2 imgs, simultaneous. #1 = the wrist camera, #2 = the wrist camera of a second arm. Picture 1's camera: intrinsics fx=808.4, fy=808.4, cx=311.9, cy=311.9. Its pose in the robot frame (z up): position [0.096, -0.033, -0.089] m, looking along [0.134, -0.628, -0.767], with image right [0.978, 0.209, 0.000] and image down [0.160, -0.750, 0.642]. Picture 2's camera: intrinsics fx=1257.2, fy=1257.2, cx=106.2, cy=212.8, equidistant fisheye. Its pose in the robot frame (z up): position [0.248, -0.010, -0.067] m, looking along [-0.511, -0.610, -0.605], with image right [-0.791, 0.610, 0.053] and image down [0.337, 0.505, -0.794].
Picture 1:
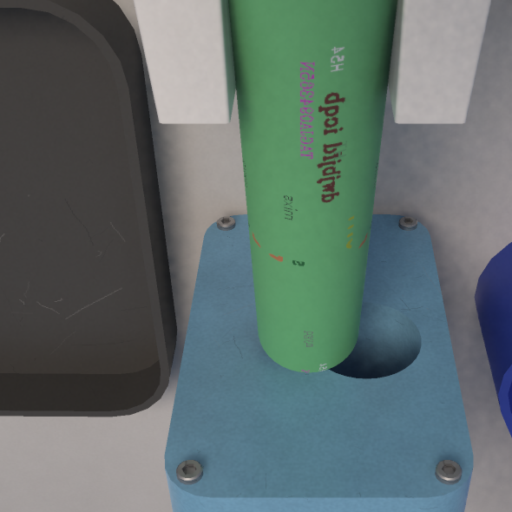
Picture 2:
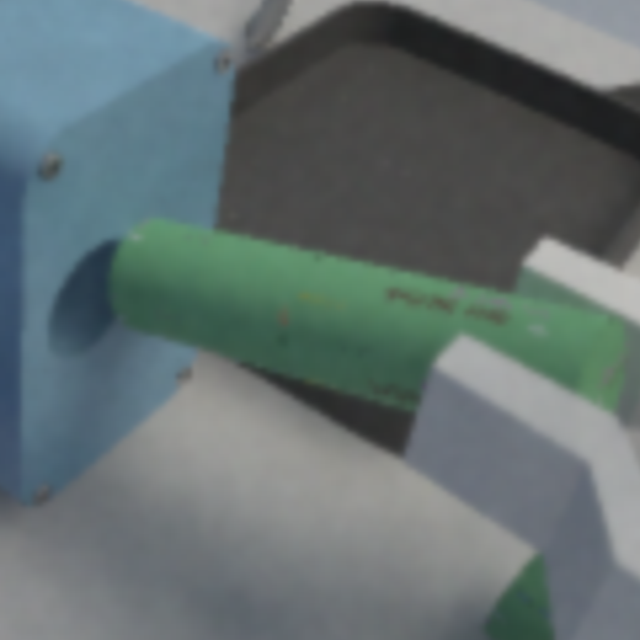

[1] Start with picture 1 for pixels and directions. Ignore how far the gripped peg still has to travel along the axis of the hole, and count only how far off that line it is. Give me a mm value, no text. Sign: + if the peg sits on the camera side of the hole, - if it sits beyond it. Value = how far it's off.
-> 1.1
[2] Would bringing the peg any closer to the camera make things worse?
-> Yes
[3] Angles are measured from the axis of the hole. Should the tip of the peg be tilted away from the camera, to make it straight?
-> No
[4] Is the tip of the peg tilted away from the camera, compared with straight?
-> Yes
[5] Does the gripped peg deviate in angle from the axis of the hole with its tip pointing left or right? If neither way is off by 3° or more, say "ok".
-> ok
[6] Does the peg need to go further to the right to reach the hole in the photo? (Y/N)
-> Y
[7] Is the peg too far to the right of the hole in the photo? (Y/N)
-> N
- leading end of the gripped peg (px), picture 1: (308, 327)
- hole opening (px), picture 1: (363, 338)
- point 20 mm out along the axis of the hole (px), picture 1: (367, 267)
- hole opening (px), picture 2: (92, 299)
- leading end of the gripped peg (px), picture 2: (148, 275)
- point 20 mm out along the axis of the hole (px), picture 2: (174, 348)
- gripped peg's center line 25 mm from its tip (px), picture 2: (250, 301)
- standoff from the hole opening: 3.6 mm
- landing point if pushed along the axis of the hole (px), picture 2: (134, 266)
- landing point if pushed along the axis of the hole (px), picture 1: (308, 340)
